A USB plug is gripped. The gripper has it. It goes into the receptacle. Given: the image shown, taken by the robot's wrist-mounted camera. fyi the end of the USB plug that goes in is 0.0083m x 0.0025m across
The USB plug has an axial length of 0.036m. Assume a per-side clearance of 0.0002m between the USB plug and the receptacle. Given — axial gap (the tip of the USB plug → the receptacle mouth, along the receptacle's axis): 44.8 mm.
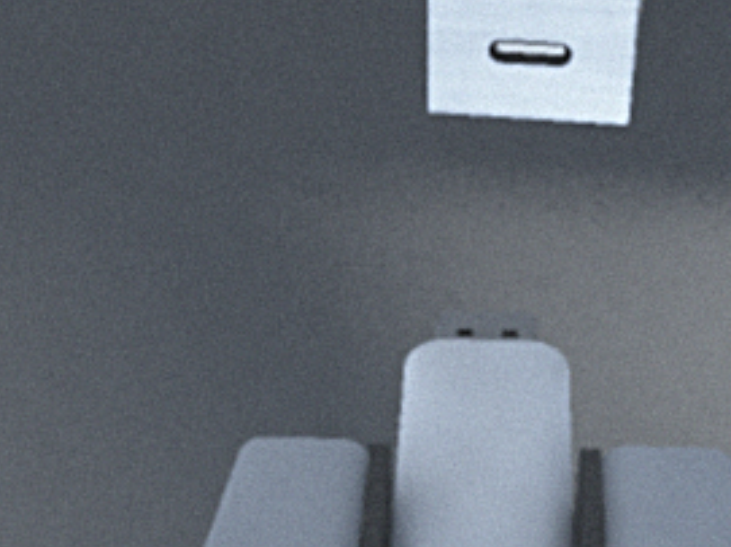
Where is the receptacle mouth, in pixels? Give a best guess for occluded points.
(530, 52)
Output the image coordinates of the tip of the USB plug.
(487, 321)
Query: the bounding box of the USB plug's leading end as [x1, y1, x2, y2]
[438, 308, 537, 334]
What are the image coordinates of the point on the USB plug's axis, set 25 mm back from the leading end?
(482, 525)
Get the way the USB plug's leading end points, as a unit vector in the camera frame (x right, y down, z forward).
[0.07, -0.68, 0.73]
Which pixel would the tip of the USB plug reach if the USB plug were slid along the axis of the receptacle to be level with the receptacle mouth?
(540, 57)
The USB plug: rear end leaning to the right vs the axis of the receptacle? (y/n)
Yes
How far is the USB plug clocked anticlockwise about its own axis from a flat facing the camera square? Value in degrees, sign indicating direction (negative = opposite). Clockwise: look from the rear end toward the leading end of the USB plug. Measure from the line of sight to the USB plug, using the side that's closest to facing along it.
0
